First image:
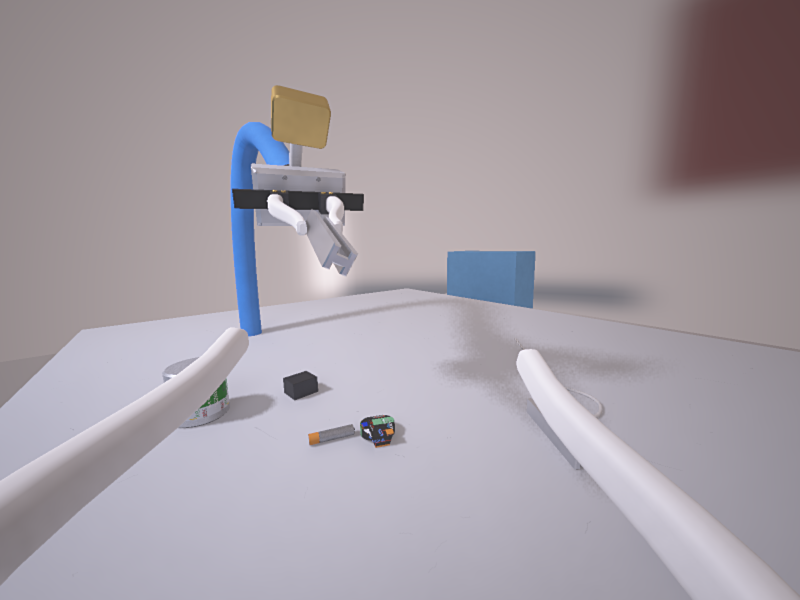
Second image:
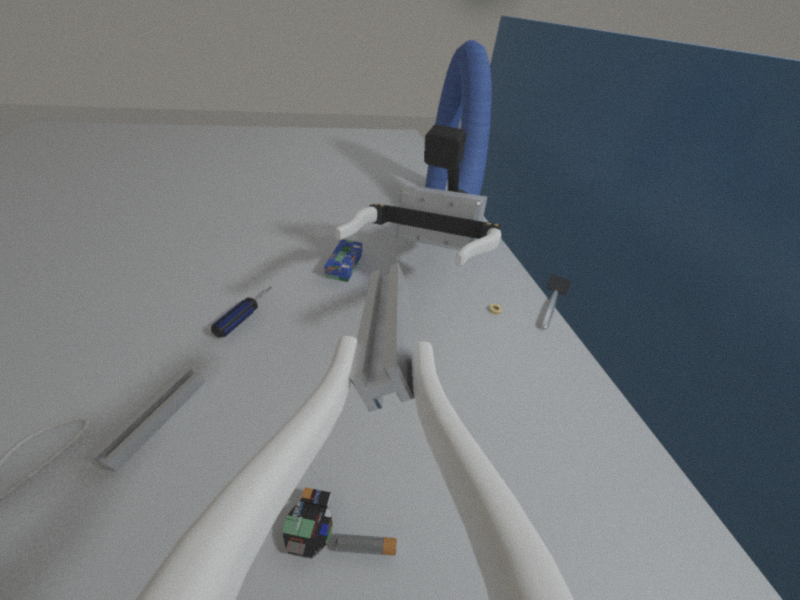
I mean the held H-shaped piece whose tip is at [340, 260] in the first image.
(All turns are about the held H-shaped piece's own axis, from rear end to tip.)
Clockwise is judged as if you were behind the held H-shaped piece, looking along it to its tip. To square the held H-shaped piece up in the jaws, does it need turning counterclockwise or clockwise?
Clockwise
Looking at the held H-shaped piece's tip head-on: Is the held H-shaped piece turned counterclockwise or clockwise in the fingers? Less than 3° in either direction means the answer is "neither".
Clockwise
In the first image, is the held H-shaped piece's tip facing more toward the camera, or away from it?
Toward
